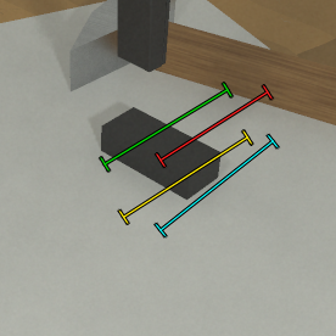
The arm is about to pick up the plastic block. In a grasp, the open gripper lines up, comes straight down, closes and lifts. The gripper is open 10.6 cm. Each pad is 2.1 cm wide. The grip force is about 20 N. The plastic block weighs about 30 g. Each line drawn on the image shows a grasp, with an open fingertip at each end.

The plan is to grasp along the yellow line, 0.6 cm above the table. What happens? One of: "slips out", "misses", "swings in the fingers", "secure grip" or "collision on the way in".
secure grip
